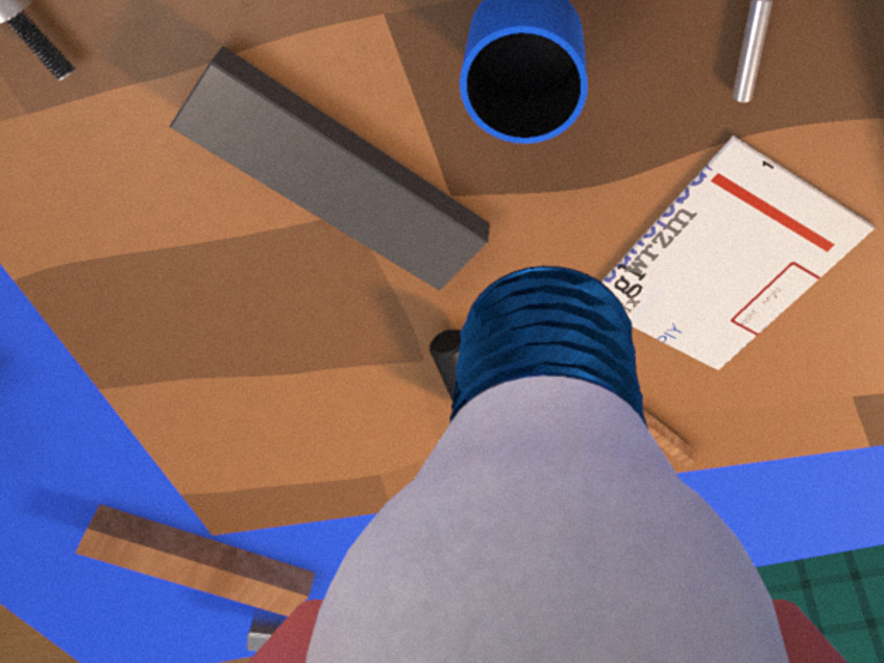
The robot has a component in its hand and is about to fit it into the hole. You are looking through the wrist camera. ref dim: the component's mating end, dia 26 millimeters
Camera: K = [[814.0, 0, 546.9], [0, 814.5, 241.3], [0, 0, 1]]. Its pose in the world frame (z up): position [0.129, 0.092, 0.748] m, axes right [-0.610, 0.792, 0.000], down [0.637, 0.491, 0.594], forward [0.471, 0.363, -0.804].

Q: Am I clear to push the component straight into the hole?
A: Not yet. Tilt the component's tail end 7° farther from the camera, pivoting on its leading end. Move the component 5.5 mm left and 0.5 mm farther from the camera. Then guide it straight in.
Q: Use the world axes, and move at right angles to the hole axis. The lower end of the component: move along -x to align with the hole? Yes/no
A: No
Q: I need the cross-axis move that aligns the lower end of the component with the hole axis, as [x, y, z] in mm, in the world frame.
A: [3.6, -4.2, 0.0]
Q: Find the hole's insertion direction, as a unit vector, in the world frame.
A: [0.00, 0.00, -1.00]
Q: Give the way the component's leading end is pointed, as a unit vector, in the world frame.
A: [0.09, 0.07, -0.99]
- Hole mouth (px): (523, 87)
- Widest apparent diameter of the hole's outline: 115 px
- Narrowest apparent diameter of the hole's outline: 104 px
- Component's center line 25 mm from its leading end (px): (547, 452)
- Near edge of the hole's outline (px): (524, 32)
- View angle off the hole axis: 26°
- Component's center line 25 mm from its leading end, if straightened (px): (547, 468)
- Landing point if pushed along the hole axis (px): (547, 86)
